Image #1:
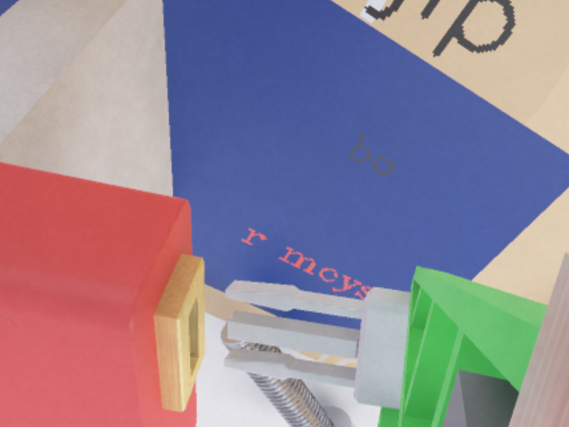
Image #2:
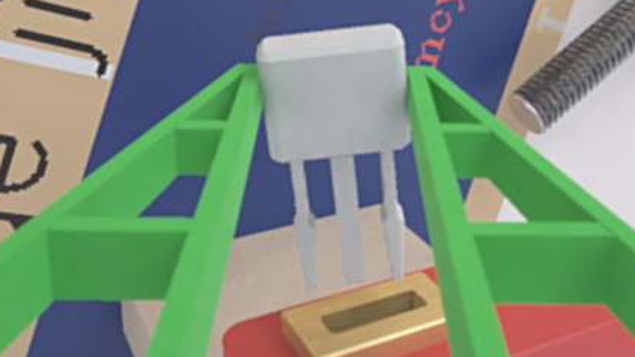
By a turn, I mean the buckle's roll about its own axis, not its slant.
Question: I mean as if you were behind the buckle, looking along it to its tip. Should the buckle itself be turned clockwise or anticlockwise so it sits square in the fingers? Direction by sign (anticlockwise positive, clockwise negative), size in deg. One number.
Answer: -4
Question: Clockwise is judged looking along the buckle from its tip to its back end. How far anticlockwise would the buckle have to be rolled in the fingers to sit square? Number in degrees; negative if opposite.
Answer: 4
